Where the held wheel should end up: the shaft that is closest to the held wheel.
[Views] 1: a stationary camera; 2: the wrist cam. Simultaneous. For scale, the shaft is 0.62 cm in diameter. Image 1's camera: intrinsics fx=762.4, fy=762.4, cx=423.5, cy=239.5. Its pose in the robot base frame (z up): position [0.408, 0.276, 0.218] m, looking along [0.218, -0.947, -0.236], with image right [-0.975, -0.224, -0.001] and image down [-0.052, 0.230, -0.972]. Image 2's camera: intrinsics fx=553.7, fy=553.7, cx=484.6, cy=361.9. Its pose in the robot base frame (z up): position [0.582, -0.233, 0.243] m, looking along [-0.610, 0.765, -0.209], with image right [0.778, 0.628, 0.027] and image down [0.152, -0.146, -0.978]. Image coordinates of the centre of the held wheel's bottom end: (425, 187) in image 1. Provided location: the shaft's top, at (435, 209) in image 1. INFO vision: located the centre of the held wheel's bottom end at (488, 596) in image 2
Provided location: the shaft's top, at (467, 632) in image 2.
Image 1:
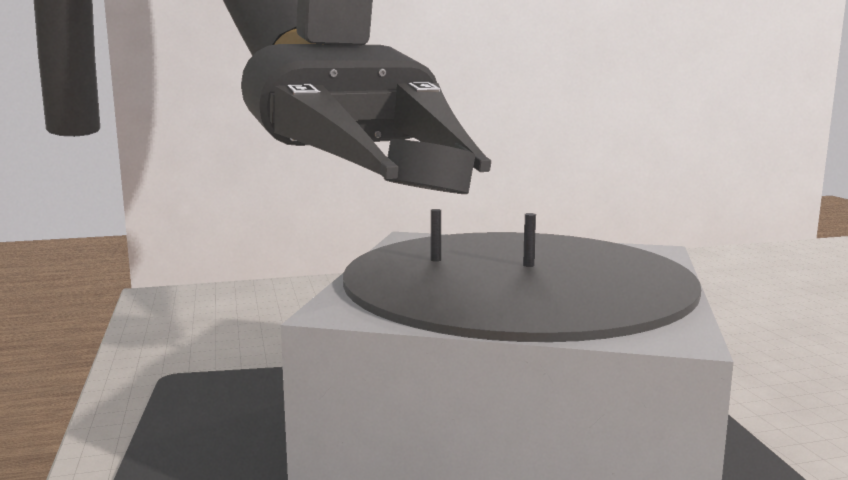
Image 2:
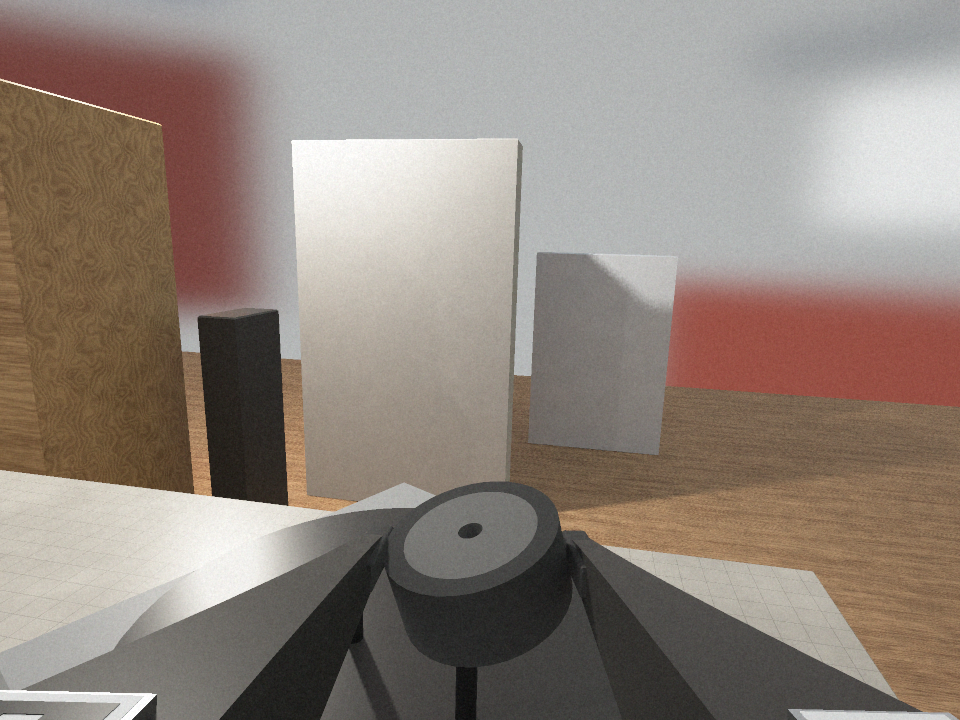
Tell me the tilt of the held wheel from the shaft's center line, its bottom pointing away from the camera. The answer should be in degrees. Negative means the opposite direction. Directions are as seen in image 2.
+6
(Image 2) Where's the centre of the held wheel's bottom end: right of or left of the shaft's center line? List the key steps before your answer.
Bottom at (488, 596), shaft at (467, 632)
Gap along the axis ≈ 12.7 mm
Pushed straight on, it lands at (486, 637)
Its miss has a component of 19.2 px right
Scale that way ≈ 3.54 px/mm
Offset = 19.2 / 3.54 = 5.4 mm
So: right
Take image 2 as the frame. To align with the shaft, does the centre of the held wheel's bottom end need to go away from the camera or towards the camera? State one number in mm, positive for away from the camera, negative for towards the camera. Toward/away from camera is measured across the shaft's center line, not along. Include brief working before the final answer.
Image 2: bottom at (488, 596), shaft at (467, 632)
Image 1: bottom at (425, 187), shaft at (435, 209)
Let g be the gap along the axis, d the offset away from image 2's camera, and s the offset to the right in image 2
s ≈ 5.4 mm
In image 2 it looks 9.0 mm out along the axis: 0.79 g + 0.62 d - 0.01 s = 9.0
In image 1 it looks 12.3 mm out along the axis: 0.98 g - 0.18 d - 0.09 s = 12.3
Solving: g = 12.7 mm, d = -1.6 mm
So: +1.6
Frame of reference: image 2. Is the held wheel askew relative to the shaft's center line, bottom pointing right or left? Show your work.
Bottom at (488, 596)
20 mm back along its center line: (471, 536)
If it were straight, that would be at (490, 530)
The difference has a component of 18.0 px left
At about 3.74 px/mm, that's 18.0 / 3.74 = 4.8 mm
Its upper end leans asin(4.8 / 20) = 14° that way, so its bottom points right
So: right
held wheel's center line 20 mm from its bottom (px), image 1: (432, 151)
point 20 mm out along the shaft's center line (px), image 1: (436, 173)
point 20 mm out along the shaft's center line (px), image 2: (469, 569)
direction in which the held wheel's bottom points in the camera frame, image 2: [0.21, 0.93, 0.31]
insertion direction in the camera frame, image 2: [-0.03, 0.98, 0.21]
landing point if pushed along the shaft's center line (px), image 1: (425, 210)
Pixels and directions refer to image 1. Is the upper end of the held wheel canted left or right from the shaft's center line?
right
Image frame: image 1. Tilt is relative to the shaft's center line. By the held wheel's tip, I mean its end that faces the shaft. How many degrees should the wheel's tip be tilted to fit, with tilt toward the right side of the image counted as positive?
10°
